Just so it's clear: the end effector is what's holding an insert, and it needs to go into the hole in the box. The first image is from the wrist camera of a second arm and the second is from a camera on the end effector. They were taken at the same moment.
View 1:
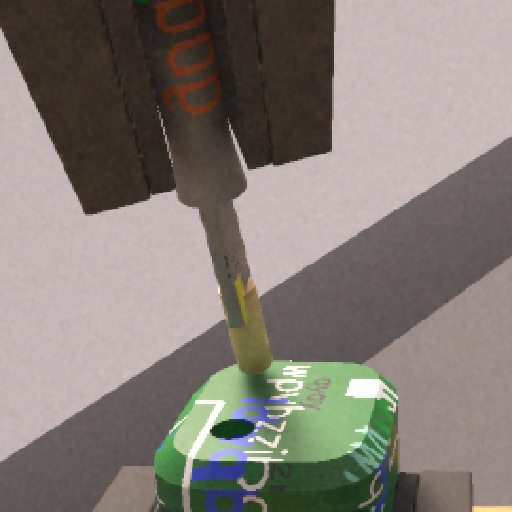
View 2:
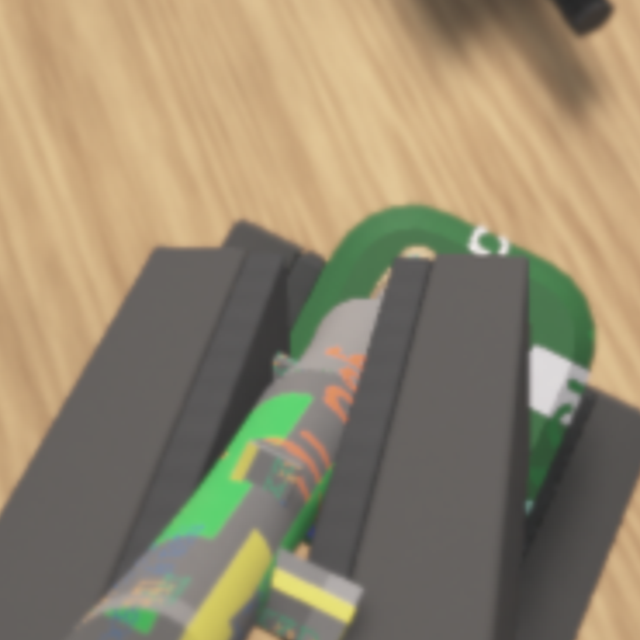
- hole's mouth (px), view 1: (233, 429)
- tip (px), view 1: (255, 363)
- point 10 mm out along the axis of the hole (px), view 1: (227, 334)
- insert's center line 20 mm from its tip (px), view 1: (217, 211)
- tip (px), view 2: (418, 271)
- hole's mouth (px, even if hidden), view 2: (346, 436)
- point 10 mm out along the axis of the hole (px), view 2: (349, 445)
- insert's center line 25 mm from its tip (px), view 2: (357, 360)
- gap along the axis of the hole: 1 mm
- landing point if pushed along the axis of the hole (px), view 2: (417, 271)
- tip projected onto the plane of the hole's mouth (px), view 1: (256, 373)
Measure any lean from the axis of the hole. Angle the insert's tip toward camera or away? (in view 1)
toward
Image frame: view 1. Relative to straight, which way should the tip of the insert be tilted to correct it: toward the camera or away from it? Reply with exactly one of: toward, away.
toward
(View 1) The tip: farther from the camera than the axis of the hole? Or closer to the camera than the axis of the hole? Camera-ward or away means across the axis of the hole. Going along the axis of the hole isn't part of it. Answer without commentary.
farther
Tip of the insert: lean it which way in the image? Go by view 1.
Left
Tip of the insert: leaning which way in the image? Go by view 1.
Right
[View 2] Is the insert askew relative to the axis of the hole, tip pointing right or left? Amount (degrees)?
11.0 deg right
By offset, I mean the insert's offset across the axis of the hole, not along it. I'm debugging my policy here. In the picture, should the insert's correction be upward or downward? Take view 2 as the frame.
Downward
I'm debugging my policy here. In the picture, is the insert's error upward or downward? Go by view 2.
Upward
